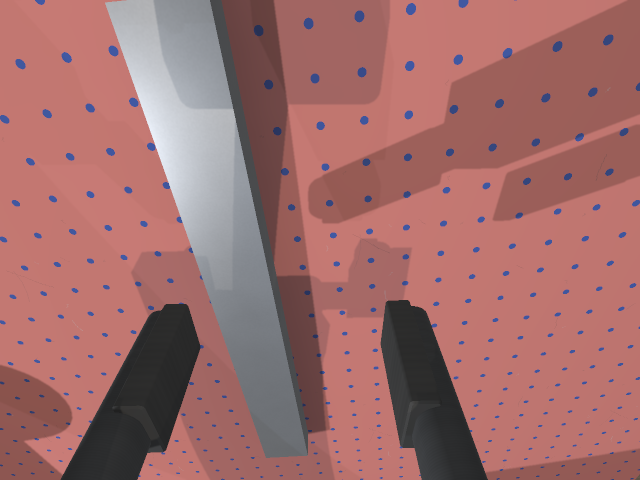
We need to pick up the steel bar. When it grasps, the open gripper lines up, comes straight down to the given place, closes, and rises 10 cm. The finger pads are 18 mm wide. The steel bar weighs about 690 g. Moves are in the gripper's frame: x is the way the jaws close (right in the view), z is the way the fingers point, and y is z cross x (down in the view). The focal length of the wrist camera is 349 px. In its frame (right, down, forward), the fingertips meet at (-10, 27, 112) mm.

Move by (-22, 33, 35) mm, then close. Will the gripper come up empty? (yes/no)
no

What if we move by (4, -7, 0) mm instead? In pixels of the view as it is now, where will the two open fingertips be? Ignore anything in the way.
(203, 308) and (397, 305)
